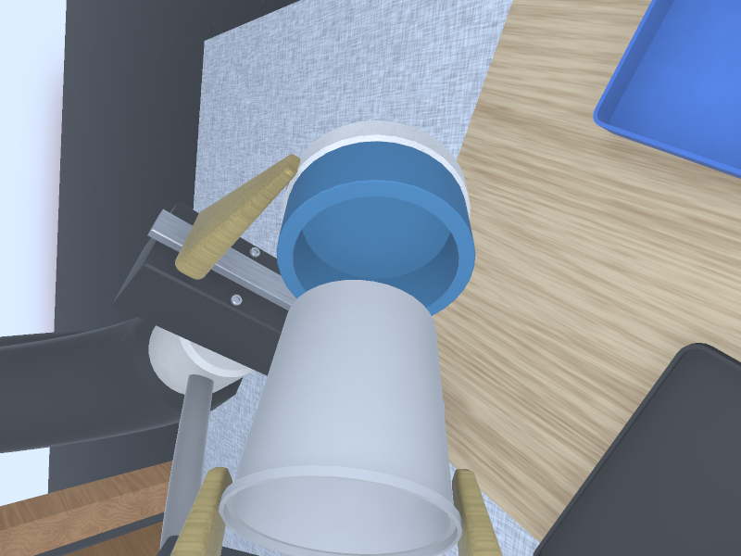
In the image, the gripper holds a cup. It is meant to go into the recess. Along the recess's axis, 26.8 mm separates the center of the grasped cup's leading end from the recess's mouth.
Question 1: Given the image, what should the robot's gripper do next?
Swing the cup's rear end 3° to the right, pivoting on its leading end. Shift the cup 0.42 cm to the right and 0.40 cm nearer to the camera. Then slide it straight in.
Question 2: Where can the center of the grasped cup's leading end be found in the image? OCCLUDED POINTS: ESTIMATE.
(360, 333)
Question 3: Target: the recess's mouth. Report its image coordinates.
(375, 265)
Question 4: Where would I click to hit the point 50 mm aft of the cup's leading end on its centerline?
(343, 498)
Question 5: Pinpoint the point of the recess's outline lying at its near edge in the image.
(378, 196)
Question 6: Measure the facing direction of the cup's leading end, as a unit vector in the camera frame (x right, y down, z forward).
[0.07, -0.70, 0.71]
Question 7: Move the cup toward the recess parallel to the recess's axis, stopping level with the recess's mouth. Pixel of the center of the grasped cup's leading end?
(363, 273)
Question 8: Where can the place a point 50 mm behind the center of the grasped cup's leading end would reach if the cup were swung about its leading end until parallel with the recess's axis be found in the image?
(353, 498)
